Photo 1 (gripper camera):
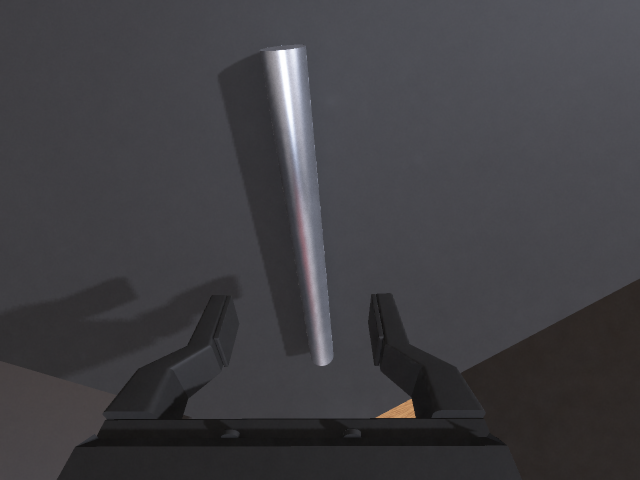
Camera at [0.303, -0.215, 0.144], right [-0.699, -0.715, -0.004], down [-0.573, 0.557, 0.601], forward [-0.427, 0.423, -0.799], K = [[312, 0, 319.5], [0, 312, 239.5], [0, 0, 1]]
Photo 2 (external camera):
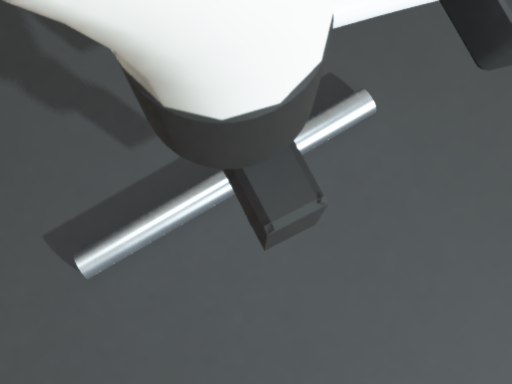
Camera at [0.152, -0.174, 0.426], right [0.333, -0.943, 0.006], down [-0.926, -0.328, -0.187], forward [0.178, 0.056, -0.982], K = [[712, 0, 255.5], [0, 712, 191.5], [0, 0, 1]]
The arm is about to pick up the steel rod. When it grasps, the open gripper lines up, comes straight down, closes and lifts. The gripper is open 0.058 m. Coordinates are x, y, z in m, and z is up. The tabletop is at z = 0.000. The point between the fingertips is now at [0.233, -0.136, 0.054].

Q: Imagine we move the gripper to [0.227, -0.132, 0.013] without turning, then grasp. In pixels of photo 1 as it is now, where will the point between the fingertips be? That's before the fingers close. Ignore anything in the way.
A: [309, 259]

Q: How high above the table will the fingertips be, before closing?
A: 0.013 m

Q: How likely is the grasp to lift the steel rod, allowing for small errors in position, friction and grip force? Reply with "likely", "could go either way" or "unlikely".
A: could go either way

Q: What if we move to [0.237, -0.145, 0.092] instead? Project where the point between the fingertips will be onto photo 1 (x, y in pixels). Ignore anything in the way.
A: [309, 382]

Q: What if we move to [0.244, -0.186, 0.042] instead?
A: [373, 210]

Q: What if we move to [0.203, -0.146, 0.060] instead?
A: [366, 342]

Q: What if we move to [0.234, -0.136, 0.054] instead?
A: [301, 308]

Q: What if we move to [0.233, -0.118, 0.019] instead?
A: [283, 273]

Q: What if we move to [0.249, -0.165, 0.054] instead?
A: [326, 251]

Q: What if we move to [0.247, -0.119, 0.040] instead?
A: [259, 288]
